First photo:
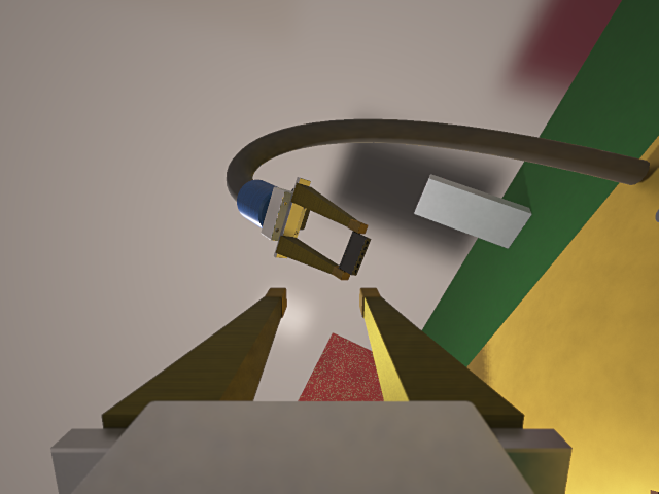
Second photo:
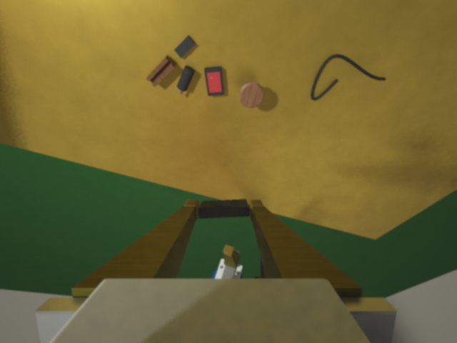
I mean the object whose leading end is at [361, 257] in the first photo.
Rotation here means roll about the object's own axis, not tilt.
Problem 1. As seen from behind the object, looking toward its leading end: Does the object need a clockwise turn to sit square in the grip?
yes
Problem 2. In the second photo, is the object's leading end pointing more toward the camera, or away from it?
away
